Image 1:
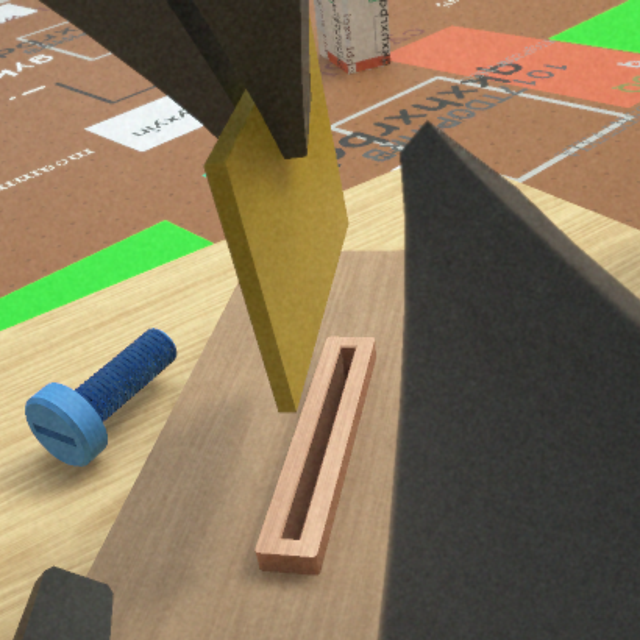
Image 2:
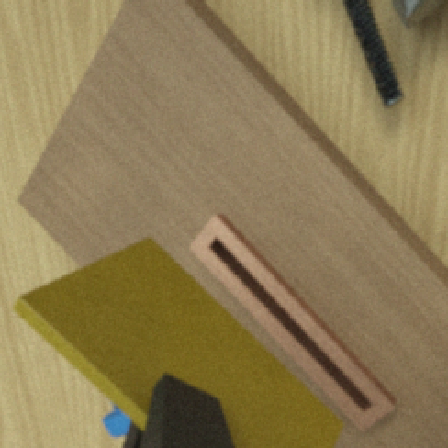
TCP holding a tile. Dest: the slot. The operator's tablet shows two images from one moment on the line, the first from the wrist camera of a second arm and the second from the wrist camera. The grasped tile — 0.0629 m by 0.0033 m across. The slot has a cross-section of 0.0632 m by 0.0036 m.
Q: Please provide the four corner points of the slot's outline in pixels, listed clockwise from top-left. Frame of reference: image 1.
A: [340, 346], [355, 346], [299, 538], [280, 537]
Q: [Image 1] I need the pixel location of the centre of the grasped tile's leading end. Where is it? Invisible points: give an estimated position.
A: [318, 307]
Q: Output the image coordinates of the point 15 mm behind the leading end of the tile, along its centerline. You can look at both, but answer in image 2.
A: [221, 361]
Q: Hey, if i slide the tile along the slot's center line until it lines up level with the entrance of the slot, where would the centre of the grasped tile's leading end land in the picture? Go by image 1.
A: [332, 414]
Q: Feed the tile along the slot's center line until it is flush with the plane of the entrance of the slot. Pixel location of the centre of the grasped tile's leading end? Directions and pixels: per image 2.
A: [279, 308]
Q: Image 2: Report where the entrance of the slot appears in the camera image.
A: [291, 326]
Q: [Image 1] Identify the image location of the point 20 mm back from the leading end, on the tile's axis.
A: [297, 216]
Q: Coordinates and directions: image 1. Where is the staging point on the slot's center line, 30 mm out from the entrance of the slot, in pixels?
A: [305, 311]
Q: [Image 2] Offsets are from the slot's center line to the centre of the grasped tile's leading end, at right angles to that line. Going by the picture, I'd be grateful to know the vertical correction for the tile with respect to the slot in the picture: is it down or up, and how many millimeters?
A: Down, 5 mm
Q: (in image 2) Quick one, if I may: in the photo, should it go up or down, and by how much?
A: Down, 5 mm
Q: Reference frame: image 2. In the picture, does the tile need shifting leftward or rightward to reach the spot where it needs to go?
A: It needs shifting rightward.
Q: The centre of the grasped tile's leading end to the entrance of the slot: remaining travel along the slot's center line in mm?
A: 27 mm
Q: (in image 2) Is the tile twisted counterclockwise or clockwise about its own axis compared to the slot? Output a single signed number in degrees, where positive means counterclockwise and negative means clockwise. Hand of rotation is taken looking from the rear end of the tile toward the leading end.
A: 1
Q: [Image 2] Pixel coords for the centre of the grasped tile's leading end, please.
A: [245, 335]
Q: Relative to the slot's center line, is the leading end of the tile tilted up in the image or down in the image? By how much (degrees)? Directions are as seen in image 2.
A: 5° up
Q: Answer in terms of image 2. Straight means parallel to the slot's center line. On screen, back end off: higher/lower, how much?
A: Lower, 5°
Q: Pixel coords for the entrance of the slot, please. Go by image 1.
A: [322, 430]
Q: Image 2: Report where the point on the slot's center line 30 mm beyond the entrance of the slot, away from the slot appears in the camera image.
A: [255, 360]
